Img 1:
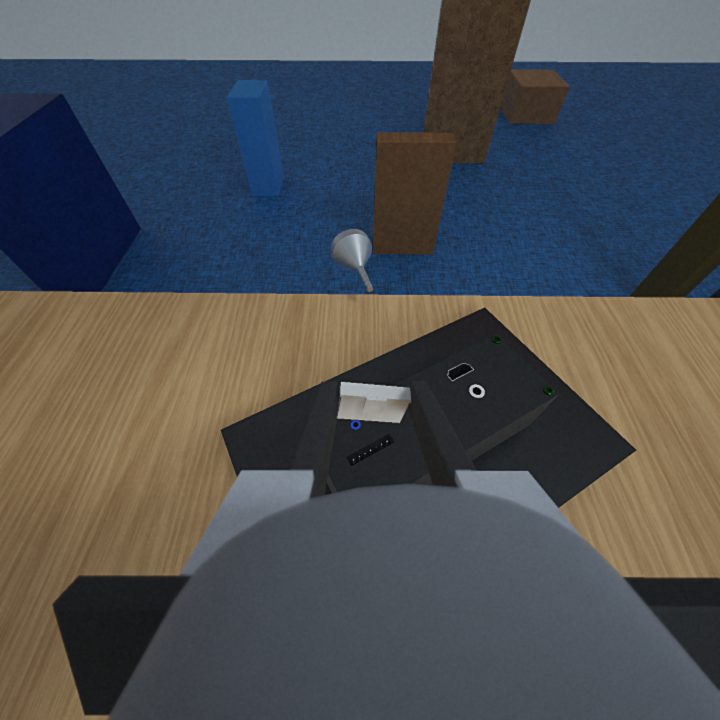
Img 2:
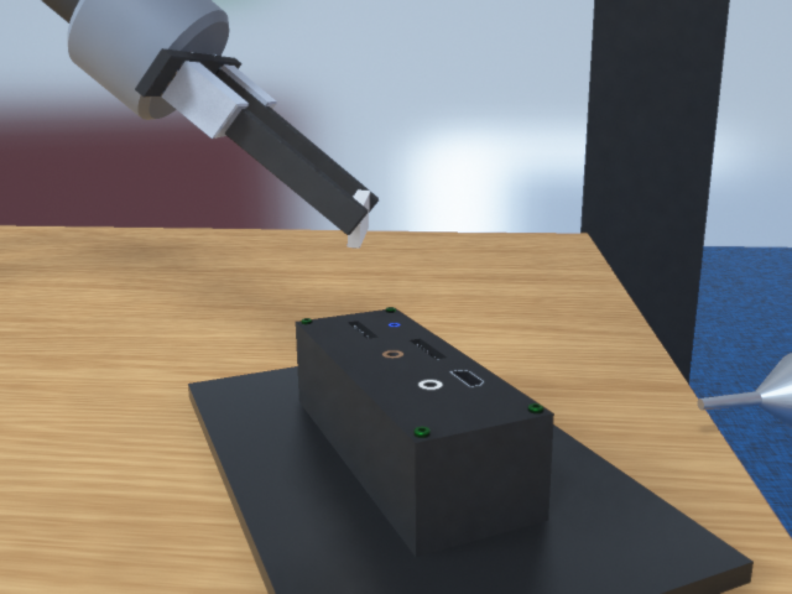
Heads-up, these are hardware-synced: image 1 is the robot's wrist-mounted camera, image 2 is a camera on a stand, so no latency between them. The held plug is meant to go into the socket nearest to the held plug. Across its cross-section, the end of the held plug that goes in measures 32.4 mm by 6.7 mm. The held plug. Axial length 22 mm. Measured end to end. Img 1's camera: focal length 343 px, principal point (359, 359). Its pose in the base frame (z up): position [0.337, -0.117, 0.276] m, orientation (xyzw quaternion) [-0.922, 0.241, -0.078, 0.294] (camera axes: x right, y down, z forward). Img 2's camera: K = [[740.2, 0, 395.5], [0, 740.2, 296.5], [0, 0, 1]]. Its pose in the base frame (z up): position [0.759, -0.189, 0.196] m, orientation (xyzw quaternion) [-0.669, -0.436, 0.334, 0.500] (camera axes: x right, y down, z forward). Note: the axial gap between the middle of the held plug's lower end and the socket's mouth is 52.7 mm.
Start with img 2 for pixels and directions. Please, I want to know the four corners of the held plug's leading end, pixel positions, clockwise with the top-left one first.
(356, 227), (368, 228), (359, 248), (347, 247)
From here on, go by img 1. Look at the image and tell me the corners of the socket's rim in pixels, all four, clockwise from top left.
(345, 457), (389, 433), (394, 442), (351, 466)
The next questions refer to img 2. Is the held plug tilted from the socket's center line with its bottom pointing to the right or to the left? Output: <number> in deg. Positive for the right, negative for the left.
-3
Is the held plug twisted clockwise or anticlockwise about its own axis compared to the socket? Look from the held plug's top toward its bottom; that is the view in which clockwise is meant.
clockwise
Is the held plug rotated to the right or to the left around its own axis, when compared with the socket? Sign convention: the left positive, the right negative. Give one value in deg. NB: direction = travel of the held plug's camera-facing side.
30
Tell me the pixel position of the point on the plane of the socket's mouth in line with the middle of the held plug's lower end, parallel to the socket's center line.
(360, 328)
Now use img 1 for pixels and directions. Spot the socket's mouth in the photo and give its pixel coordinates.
(370, 449)
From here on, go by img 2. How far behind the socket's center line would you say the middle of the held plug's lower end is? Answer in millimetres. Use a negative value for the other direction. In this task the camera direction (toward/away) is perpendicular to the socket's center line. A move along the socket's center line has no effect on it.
3
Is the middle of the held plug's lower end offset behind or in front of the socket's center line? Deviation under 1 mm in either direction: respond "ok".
behind
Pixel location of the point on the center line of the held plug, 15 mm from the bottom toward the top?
(358, 211)
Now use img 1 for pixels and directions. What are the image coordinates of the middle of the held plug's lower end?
(368, 415)
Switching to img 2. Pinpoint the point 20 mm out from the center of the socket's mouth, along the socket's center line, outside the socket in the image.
(361, 295)
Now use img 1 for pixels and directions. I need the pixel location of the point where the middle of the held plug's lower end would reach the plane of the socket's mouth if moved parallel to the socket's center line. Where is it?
(366, 451)
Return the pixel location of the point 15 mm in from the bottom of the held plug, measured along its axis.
(373, 399)
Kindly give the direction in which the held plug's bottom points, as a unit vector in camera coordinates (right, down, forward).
[-0.15, 0.63, 0.76]
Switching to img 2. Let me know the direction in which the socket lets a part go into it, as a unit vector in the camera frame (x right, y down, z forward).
[0.01, 0.96, 0.28]
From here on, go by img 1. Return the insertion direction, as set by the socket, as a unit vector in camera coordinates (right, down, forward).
[0.00, 0.58, 0.82]
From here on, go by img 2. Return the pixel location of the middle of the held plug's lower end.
(358, 237)
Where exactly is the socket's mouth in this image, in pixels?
(362, 329)
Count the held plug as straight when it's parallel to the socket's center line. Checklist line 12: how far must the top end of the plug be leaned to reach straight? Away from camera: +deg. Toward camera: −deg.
9°
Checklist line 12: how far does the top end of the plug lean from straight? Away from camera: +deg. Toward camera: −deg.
-9°
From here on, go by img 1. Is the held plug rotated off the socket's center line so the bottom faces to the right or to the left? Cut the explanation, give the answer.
left
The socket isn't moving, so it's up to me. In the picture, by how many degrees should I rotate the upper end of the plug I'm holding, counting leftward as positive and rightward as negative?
8°
